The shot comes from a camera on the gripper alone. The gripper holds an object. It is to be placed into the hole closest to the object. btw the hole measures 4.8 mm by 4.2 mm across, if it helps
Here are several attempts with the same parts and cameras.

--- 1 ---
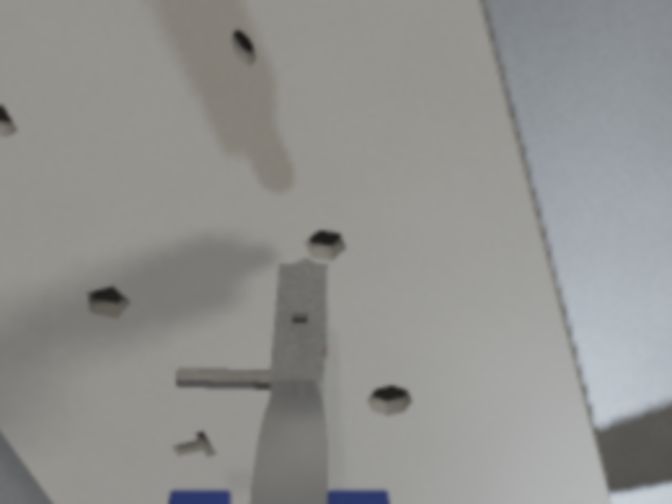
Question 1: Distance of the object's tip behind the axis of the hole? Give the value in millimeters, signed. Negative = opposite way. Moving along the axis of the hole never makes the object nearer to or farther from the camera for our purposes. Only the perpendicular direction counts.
-1
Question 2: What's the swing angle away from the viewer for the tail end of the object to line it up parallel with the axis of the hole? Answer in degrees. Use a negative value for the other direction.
+4
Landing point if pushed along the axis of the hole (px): [304, 237]
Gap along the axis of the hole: 5 mm

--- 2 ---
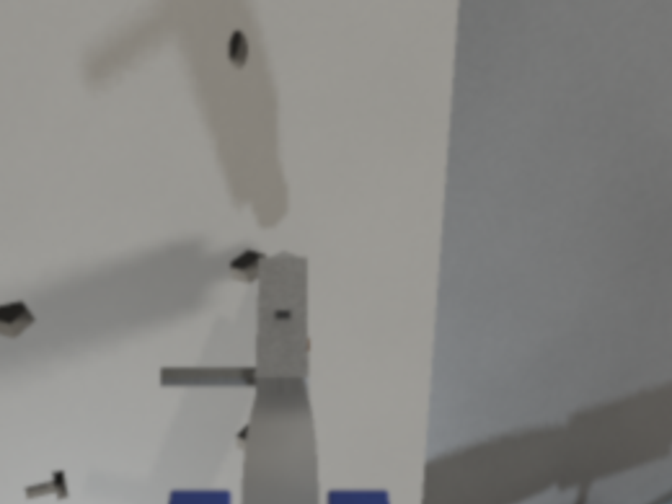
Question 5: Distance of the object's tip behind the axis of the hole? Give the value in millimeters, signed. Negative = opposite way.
-1
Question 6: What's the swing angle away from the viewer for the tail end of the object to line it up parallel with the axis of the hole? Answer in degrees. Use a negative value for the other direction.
+7
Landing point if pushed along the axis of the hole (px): [275, 246]
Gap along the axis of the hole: 3 mm

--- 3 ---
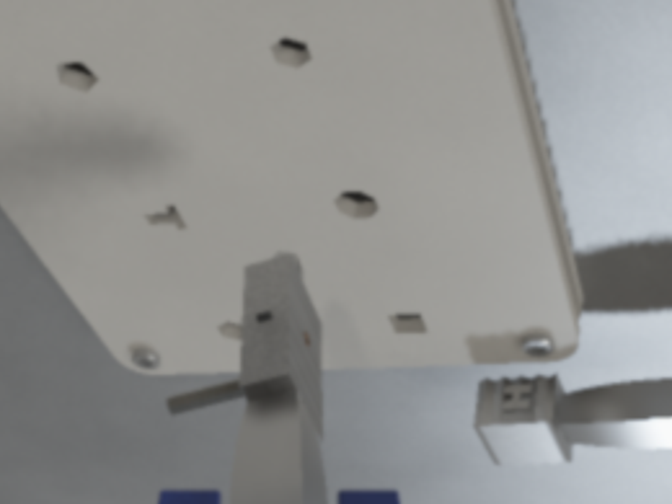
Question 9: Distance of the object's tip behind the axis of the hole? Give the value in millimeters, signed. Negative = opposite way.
+8
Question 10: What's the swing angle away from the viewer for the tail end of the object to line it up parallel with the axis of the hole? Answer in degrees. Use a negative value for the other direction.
+18
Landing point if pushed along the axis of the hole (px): [314, 107]
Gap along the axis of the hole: 22 mm

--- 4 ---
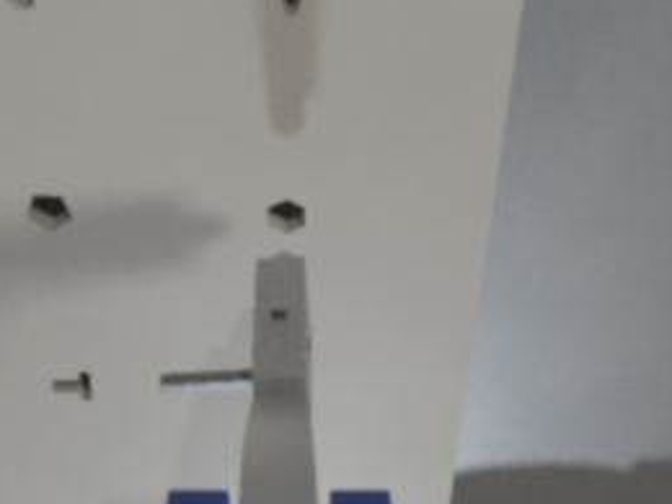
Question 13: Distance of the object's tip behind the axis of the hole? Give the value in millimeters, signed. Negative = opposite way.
0
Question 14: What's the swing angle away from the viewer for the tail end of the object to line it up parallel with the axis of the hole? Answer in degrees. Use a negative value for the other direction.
0
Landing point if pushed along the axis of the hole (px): [285, 217]
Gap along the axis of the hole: 8 mm

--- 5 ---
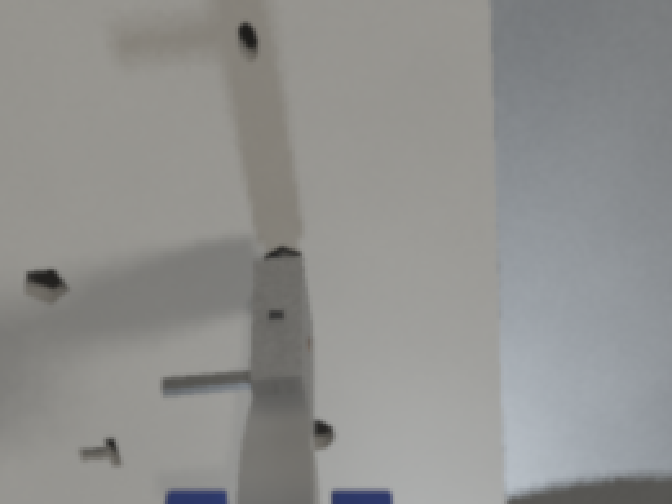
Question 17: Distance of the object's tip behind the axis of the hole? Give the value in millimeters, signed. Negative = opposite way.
0
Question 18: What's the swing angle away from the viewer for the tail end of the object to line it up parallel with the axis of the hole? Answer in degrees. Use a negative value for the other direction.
0
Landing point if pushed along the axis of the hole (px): [284, 262]
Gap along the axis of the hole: 0 mm

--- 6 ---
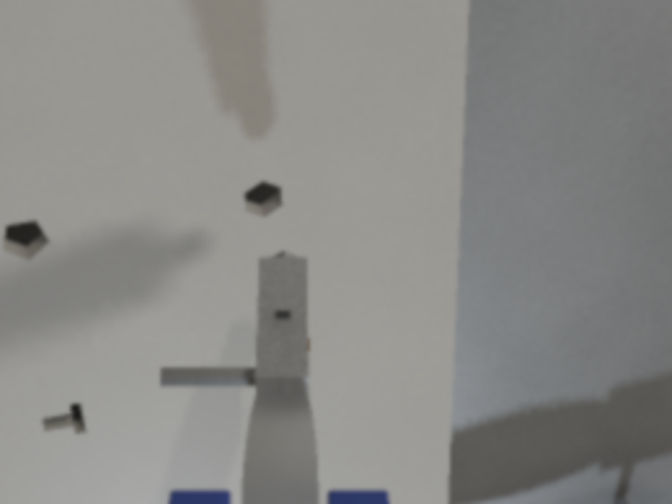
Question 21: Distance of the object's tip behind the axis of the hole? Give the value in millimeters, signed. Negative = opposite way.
+3
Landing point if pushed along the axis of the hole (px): [267, 220]
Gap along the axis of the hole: 8 mm

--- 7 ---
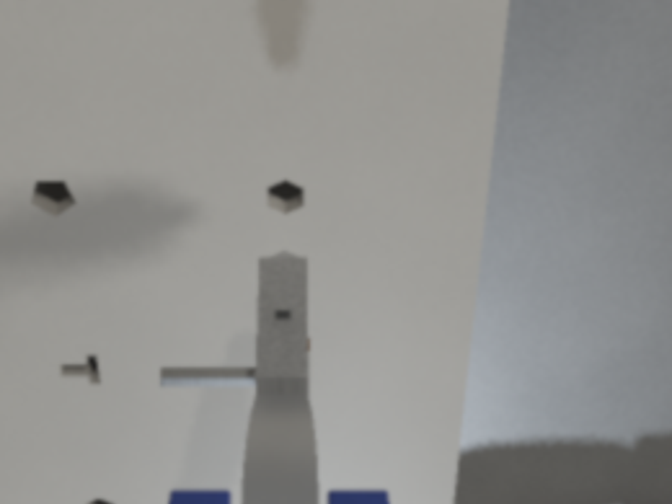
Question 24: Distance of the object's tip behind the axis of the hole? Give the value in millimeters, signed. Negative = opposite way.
0
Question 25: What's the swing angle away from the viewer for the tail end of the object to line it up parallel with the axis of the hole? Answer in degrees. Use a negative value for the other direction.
0
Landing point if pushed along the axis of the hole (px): [285, 197]
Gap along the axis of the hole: 12 mm

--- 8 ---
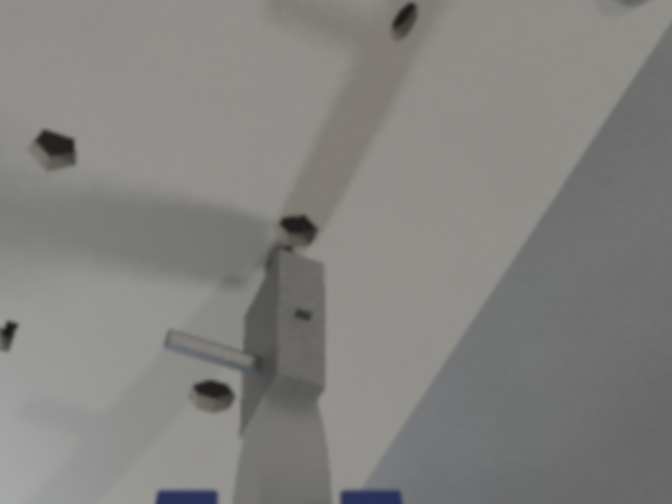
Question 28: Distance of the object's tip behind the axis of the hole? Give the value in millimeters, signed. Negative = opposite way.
+3
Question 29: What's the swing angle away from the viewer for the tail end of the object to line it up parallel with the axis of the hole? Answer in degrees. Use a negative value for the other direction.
0
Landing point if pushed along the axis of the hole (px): [284, 257]
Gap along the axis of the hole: 0 mm
